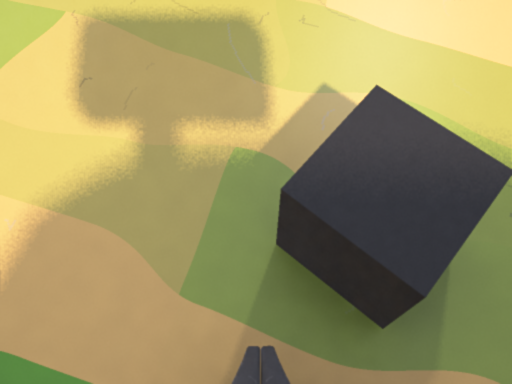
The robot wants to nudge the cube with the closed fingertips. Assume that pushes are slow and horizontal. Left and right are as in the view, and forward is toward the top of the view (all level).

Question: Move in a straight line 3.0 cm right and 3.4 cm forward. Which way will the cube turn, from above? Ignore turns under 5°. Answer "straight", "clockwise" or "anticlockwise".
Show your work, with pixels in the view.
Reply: The push goes from (260, 365) to (363, 238).
In the view, it goes mostly up.
The center of mass is at (379, 212). Projected to the push's height, it's at (371, 226).
The push's line passes through the center of mass.
Pushing up, through the center of mass, slides it with almost no turn.
Answer: straight

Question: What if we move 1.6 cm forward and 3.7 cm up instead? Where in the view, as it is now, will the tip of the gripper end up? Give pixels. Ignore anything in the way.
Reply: (260, 261)

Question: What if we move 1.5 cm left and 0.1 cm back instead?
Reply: (200, 370)
